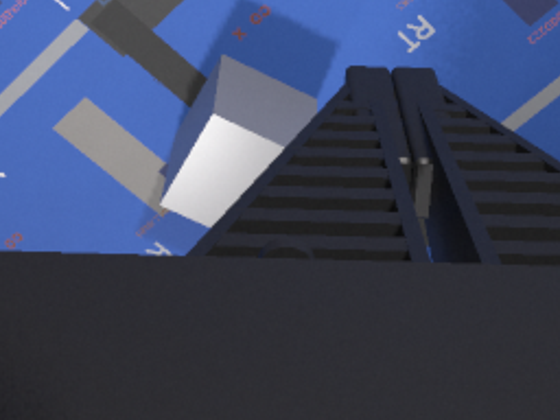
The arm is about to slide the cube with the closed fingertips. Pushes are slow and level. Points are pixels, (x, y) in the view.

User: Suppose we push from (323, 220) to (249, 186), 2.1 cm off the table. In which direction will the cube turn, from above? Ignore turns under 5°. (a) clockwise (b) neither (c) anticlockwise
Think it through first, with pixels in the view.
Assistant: In the view, it goes mostly left.
The center of mass is at (242, 149).
The push's line passes below the center of mass.
Pushing left, below the center of mass, turns it clockwise.
Answer: a
